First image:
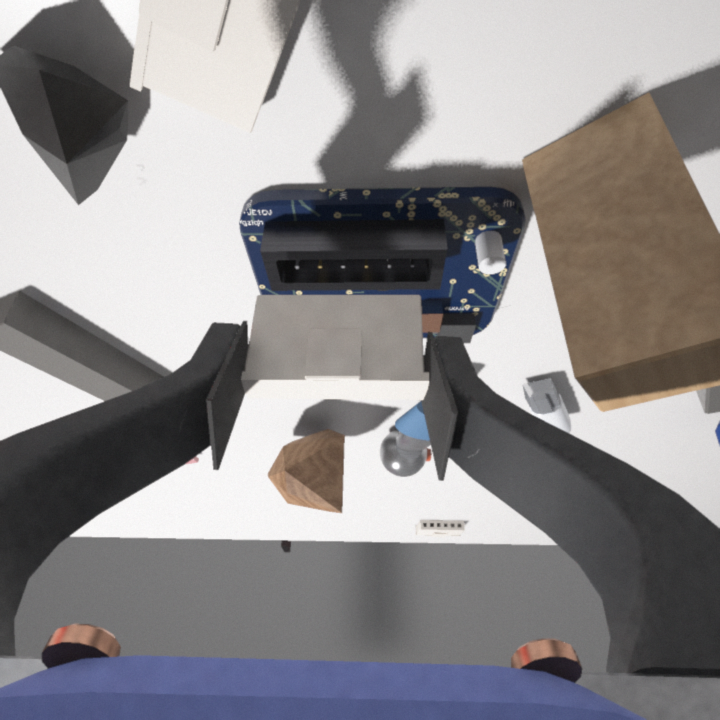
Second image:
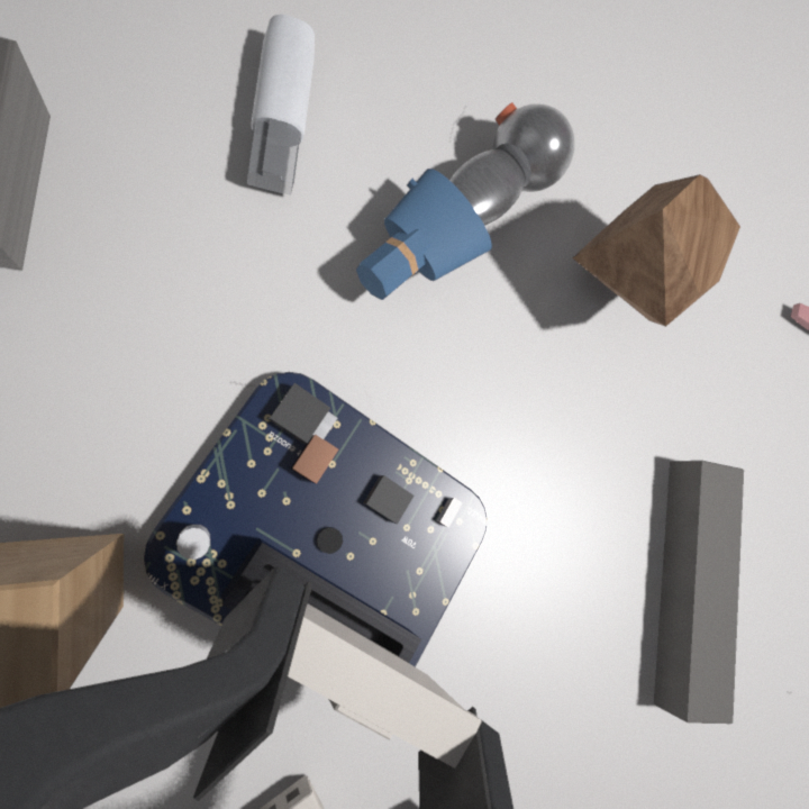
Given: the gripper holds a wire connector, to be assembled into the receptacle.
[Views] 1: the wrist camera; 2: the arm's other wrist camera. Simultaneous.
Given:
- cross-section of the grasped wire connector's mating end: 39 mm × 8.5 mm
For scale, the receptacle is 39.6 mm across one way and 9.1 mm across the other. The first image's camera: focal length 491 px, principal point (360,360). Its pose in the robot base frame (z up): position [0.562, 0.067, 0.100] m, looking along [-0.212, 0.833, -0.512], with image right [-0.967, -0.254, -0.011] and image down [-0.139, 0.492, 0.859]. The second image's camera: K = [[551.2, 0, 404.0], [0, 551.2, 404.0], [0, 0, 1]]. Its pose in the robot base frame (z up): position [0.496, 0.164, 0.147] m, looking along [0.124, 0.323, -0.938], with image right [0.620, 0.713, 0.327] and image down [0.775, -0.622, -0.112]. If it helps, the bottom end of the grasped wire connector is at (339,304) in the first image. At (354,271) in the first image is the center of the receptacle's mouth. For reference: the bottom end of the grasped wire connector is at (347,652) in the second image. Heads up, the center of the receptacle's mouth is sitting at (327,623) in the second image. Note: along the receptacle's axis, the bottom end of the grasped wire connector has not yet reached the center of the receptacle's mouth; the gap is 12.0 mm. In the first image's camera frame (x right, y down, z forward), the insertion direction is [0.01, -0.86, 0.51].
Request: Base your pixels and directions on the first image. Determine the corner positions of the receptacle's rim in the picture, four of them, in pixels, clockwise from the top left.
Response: (275,260), (433,258), (429,281), (281,283)
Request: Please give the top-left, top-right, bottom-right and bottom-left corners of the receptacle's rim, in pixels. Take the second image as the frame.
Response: (266,562), (405,645), (385,681), (242,598)
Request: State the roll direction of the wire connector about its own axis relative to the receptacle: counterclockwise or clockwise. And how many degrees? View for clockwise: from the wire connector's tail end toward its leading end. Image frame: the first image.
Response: 0.0°
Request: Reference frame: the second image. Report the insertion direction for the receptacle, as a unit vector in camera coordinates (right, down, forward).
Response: [-0.33, 0.11, 0.94]
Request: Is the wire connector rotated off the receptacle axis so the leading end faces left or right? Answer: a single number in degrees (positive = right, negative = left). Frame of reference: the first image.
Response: 0.6
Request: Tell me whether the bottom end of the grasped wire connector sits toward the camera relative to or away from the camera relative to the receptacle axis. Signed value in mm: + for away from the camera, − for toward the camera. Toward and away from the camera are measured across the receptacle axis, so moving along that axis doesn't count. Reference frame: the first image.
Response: -1.3
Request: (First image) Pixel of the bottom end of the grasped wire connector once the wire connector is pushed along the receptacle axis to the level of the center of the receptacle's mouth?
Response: (340,267)
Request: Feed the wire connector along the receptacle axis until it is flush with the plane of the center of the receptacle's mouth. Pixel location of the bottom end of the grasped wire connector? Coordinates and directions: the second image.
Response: (336,636)
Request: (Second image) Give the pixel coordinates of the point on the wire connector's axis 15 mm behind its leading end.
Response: (367,677)
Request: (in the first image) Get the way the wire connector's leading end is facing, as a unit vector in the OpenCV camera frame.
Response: [0.02, -0.86, 0.51]
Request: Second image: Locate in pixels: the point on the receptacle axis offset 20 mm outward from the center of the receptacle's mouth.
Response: (347,649)
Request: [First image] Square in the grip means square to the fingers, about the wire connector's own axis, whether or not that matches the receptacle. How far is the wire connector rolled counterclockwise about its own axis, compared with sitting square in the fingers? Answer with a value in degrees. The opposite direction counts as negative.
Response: 5.7
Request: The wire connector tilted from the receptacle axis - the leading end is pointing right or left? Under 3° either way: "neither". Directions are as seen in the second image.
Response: neither
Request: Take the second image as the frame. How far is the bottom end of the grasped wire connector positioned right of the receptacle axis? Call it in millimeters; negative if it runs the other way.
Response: 2.1
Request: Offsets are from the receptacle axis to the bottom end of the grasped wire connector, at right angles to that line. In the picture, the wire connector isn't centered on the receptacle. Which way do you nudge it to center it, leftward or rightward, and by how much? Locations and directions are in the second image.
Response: Leftward, 2.1 mm
